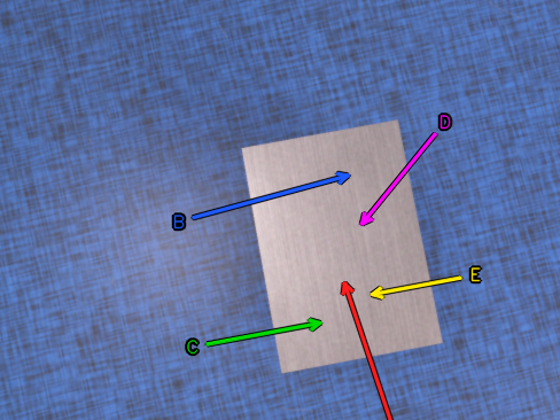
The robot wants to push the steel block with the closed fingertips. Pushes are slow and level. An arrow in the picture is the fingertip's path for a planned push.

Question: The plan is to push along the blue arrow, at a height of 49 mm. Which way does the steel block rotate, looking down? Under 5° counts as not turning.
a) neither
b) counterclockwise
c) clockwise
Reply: c
